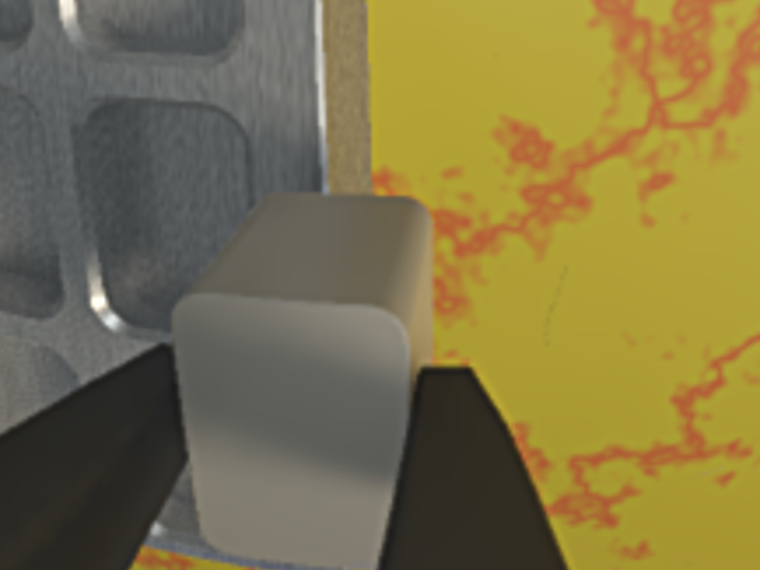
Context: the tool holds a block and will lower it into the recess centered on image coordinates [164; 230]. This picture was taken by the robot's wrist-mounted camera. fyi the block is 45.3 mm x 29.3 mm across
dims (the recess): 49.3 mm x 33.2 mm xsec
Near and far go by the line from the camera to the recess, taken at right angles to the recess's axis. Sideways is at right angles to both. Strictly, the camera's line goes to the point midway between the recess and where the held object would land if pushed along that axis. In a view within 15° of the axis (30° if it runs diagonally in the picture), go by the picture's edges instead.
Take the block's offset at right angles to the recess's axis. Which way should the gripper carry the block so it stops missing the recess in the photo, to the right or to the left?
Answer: It should carry it to the left.

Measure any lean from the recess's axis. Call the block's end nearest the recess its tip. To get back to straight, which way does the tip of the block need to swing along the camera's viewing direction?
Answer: Toward the camera
